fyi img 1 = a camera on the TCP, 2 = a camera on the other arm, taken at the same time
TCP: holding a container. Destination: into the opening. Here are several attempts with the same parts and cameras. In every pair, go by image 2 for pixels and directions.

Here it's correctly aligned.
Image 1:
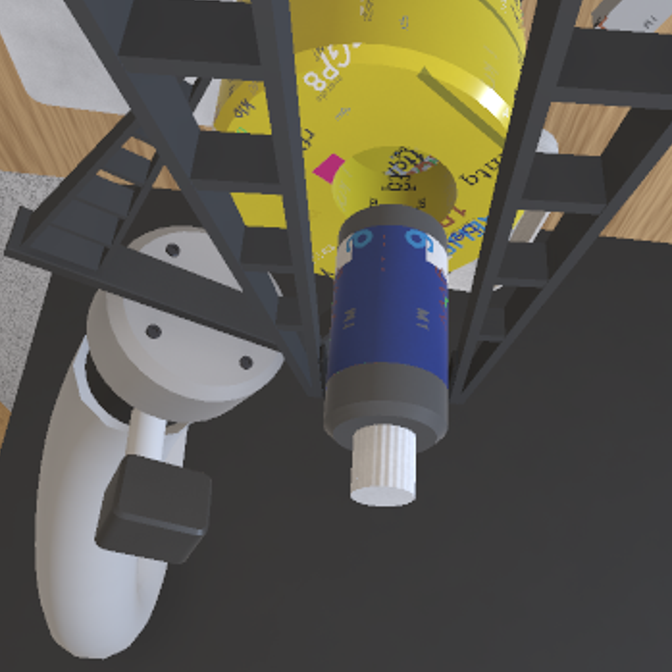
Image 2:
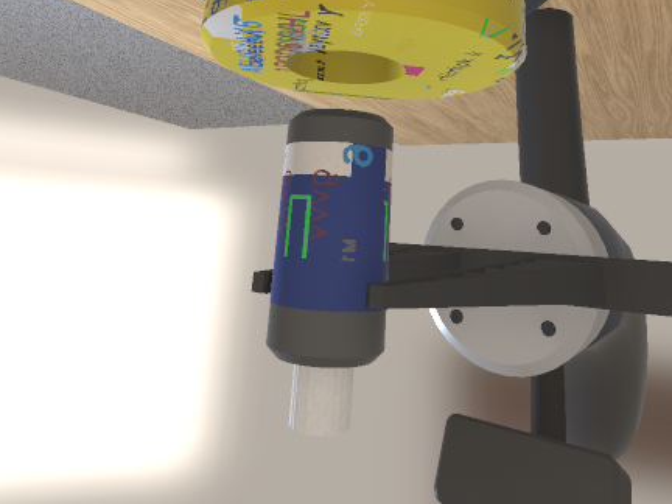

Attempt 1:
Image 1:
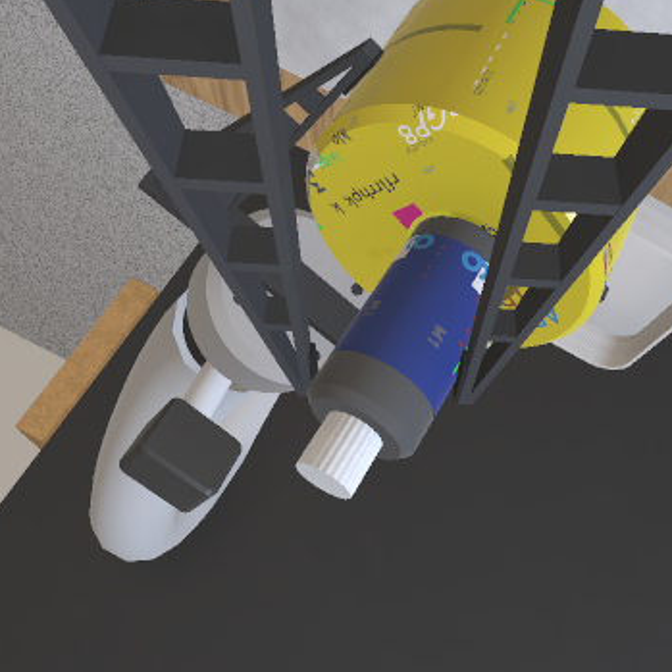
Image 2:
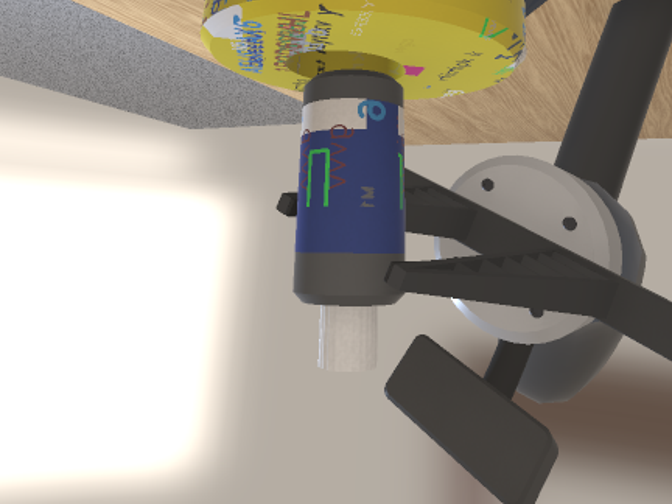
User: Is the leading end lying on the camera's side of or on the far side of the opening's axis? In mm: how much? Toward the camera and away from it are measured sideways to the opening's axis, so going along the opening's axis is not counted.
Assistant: 4.4 mm to the far side
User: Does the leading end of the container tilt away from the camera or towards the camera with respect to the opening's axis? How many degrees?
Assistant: 1.9° away
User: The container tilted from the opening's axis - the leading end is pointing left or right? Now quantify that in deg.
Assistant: 2.4° left
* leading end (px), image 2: (354, 81)
